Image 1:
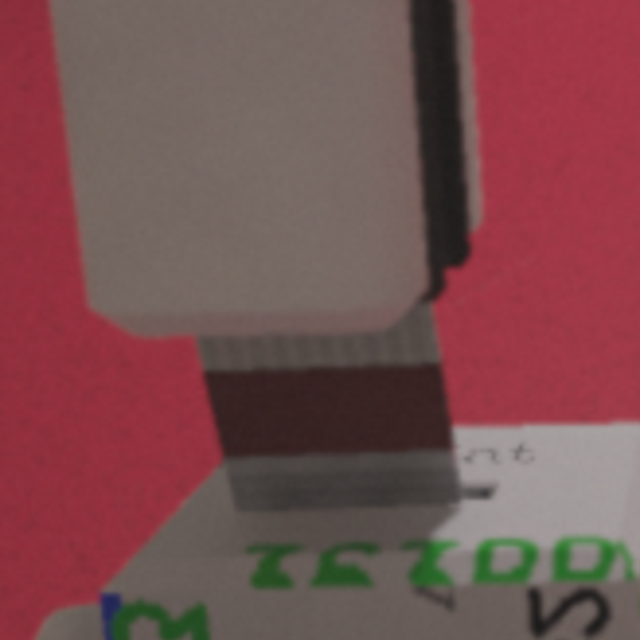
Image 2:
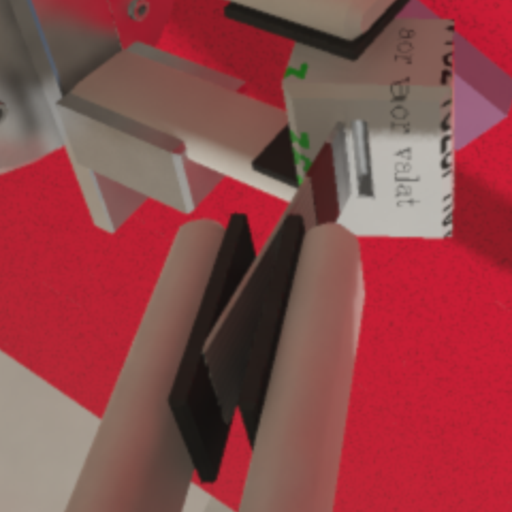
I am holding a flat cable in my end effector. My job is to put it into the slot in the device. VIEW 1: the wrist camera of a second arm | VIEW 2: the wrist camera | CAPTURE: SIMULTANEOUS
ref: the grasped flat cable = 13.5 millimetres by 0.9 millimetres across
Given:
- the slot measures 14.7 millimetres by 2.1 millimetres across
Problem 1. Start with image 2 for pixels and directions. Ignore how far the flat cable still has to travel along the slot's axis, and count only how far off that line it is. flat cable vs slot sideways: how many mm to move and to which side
2.4 mm, right
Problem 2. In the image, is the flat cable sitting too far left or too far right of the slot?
Left
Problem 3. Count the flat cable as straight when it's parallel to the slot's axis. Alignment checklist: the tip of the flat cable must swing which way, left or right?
left
